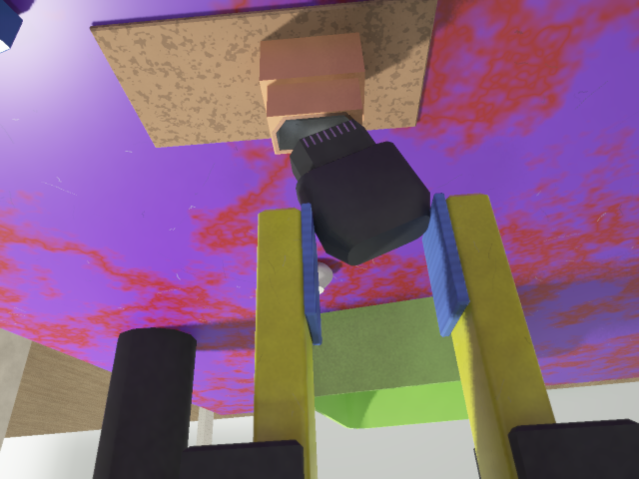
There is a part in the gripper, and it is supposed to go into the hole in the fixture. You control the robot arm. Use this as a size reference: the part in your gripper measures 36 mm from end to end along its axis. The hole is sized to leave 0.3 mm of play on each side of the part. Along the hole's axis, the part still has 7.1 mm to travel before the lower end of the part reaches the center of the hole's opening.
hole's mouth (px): [316, 132]
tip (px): [327, 143]
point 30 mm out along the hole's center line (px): [321, 216]
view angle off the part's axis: 51 degrees
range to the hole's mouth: 13.7 cm
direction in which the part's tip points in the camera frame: [-0.41, -0.77, 0.49]
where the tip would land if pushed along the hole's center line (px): [325, 125]

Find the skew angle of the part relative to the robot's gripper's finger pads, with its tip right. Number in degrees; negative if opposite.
-22

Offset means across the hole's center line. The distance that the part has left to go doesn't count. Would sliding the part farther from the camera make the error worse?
No

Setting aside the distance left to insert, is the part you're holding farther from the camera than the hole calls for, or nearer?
Nearer

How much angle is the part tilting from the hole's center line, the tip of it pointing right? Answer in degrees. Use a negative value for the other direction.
-22

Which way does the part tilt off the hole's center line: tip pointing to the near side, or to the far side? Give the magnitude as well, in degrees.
far side, 1 degree
